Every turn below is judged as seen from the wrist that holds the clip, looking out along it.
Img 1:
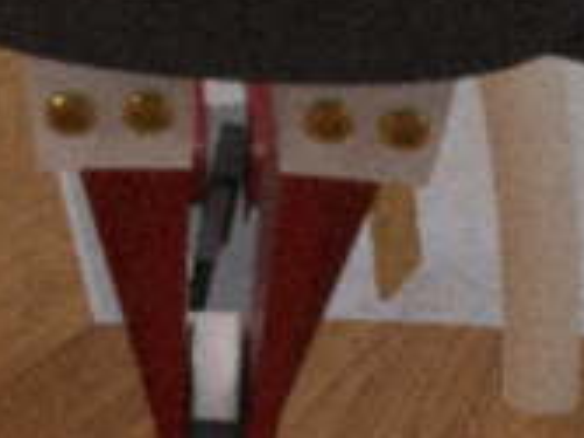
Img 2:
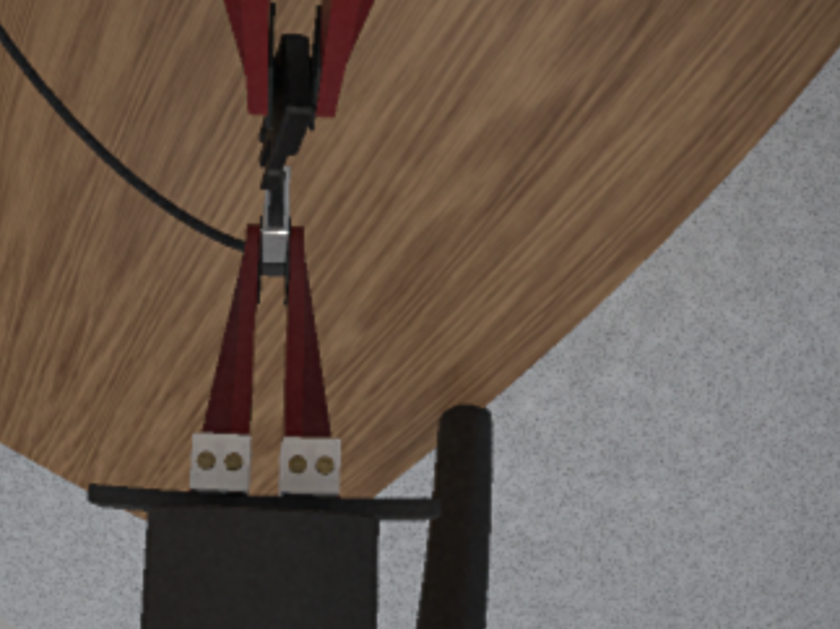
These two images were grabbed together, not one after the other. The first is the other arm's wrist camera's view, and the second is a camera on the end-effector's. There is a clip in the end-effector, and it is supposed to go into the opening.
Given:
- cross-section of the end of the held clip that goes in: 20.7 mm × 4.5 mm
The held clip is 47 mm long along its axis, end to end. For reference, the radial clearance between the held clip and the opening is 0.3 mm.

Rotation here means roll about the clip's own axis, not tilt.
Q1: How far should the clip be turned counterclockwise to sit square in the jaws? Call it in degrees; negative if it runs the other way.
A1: -4
